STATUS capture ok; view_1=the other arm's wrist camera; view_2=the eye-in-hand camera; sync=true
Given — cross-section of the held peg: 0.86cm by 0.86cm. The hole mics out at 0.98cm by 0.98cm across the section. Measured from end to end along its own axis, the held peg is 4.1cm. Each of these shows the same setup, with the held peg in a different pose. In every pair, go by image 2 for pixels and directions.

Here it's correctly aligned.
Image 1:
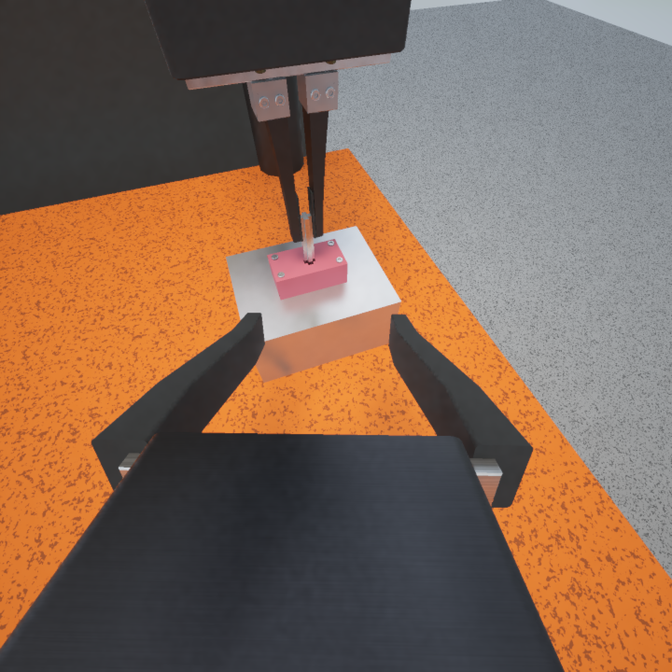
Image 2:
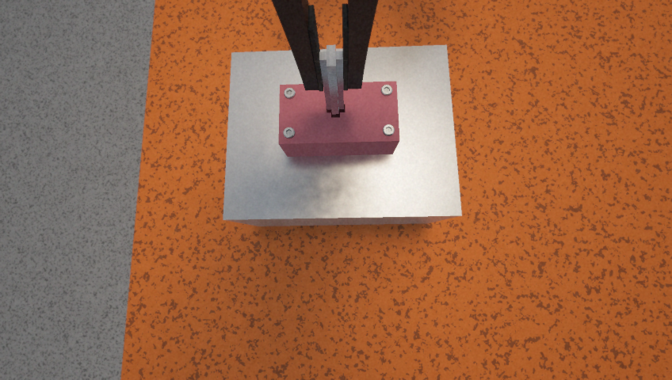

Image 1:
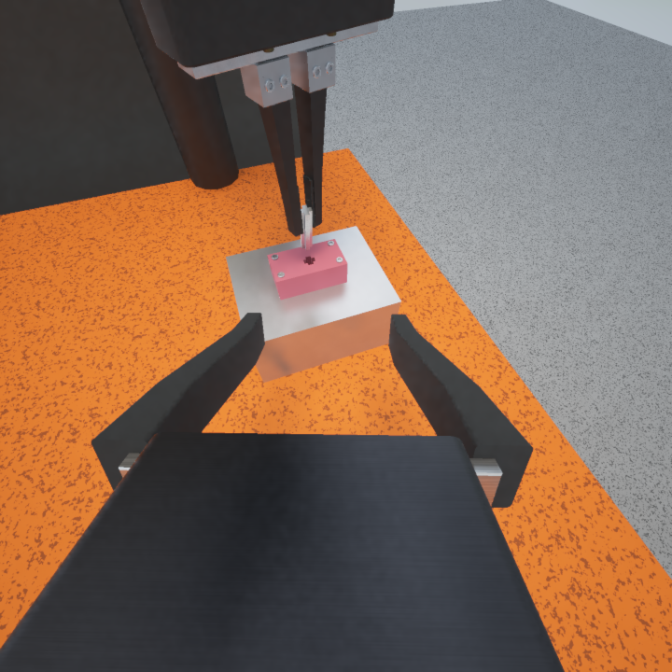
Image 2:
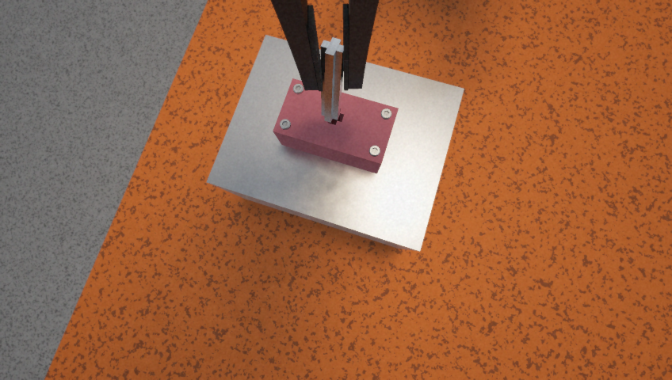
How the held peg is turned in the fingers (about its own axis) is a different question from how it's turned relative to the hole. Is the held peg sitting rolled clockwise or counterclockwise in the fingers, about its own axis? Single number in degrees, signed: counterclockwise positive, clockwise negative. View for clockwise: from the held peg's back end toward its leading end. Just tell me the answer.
-20
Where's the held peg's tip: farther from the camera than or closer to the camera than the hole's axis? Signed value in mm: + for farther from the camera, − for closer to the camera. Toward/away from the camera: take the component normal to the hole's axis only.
-5
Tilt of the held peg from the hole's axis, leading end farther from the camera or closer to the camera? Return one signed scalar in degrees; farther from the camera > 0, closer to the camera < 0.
-12
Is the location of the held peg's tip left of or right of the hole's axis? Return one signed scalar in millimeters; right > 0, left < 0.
-2
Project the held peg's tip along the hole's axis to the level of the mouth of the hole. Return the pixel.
[331, 124]
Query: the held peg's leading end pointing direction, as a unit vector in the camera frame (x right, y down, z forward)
[-0.04, 0.39, 0.92]

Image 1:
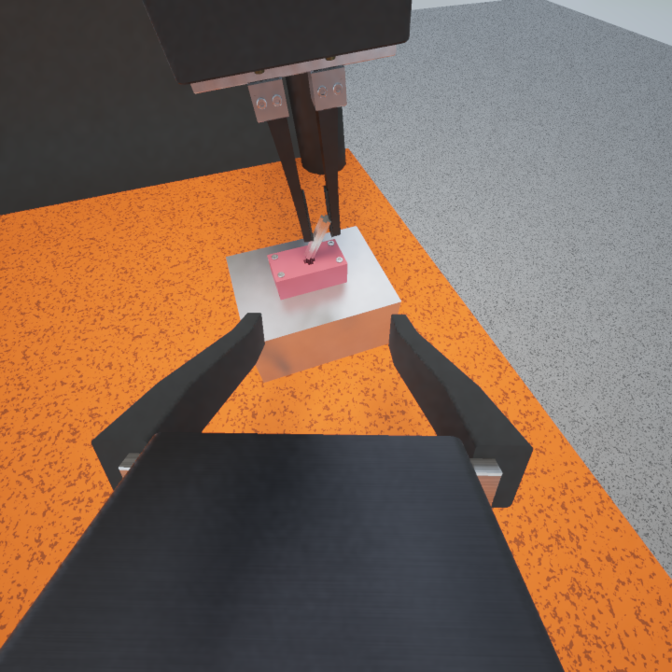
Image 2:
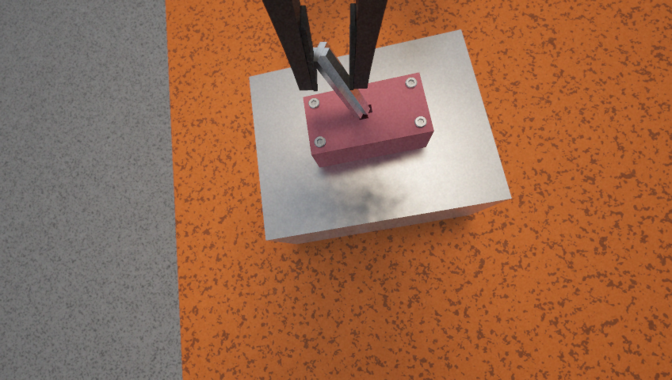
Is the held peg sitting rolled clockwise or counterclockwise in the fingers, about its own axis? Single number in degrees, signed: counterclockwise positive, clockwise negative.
-28
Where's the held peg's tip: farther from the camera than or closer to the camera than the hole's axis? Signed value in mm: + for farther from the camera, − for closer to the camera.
-2
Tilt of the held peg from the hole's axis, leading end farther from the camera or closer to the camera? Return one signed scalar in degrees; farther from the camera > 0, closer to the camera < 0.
-10
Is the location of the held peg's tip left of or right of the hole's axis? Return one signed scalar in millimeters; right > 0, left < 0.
0
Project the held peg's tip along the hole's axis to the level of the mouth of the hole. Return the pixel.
[361, 113]
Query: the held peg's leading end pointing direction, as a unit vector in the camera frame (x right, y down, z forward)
[0.46, 0.32, 0.83]
